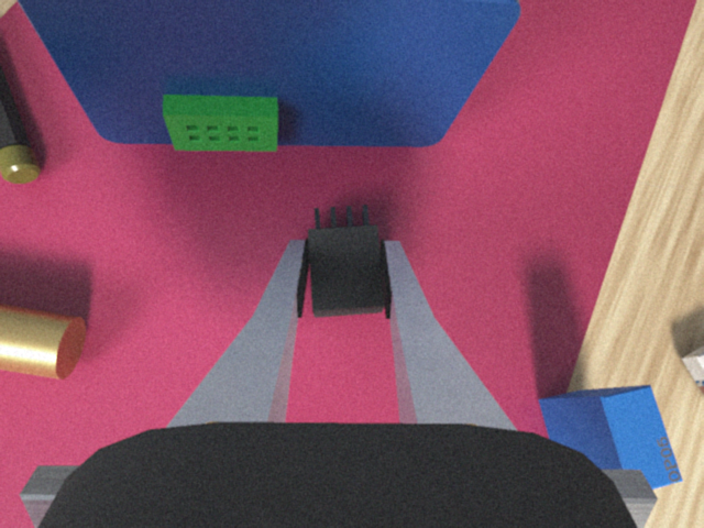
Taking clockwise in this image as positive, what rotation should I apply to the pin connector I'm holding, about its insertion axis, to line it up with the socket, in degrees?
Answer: +8.0°
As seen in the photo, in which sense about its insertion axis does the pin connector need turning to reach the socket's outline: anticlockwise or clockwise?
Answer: clockwise
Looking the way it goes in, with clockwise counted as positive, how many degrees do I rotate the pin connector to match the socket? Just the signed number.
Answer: +8.0
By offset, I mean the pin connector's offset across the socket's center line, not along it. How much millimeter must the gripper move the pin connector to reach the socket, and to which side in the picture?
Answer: 32.4 mm to the left
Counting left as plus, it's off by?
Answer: -32.4 mm
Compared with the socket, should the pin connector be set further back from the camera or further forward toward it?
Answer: Further forward
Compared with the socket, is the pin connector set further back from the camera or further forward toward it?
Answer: Further back
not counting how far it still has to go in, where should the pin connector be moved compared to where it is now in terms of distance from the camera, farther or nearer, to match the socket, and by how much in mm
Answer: nearer, 29.3 mm
